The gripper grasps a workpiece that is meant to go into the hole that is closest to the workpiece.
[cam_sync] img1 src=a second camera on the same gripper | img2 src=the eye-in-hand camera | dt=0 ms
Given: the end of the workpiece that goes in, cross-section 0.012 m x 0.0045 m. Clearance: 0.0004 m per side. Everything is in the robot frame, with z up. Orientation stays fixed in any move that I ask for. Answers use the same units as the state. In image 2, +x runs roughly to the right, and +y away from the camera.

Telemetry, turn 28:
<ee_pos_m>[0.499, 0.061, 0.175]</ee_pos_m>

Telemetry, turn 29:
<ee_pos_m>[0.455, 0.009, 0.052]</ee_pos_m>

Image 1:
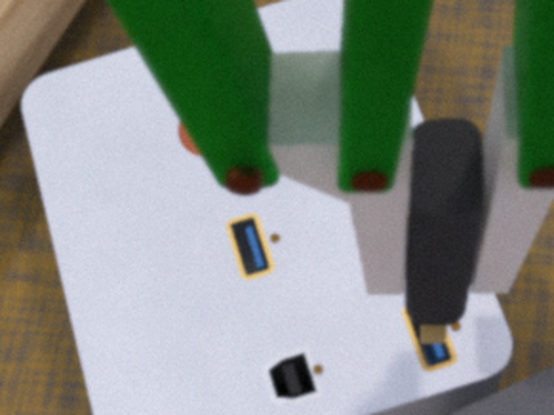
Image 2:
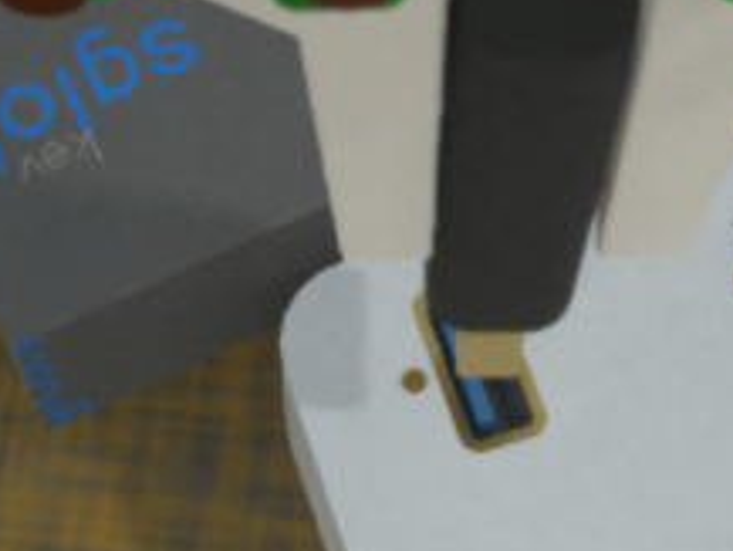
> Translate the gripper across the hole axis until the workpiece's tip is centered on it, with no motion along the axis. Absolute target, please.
[0.455, 0.009, 0.052]
